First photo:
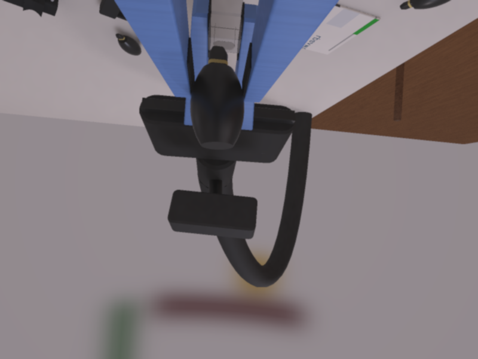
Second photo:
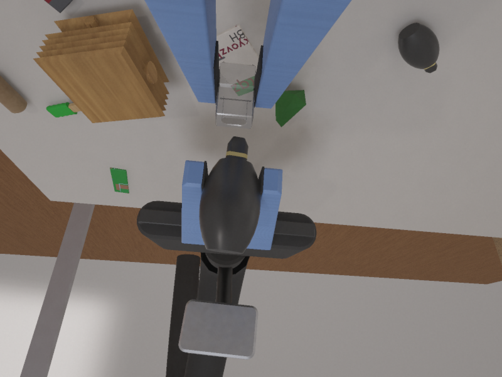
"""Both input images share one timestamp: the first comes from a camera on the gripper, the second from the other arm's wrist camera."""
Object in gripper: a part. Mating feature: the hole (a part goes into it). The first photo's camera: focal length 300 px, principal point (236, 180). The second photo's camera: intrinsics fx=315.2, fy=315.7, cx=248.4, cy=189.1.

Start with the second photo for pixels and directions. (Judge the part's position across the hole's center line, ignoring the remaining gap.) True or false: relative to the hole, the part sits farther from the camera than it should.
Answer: True
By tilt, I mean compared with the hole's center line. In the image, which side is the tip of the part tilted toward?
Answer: Right
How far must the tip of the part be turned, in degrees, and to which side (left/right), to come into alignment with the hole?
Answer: 3 degrees, left
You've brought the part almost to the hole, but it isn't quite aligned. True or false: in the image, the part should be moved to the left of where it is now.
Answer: True
